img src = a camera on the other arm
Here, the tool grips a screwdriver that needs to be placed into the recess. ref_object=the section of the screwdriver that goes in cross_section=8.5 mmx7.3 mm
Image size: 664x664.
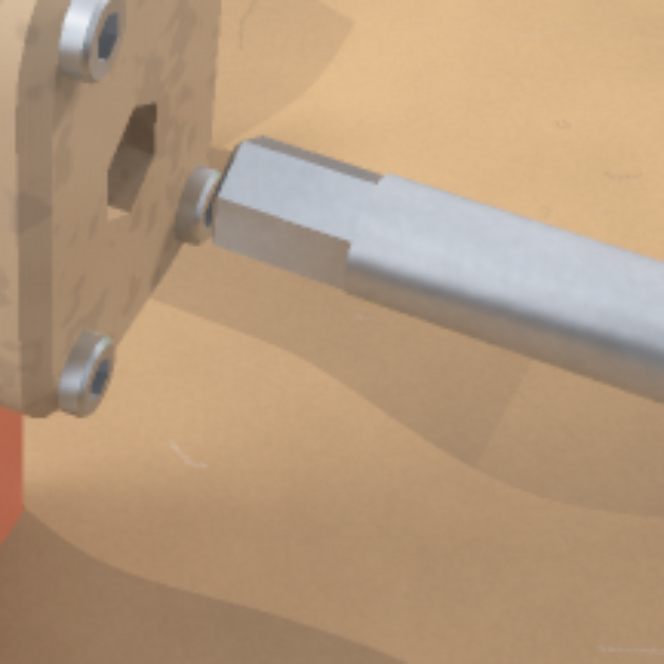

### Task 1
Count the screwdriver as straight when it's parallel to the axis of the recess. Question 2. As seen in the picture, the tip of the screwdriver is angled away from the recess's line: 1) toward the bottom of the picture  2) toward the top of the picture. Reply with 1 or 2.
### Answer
2
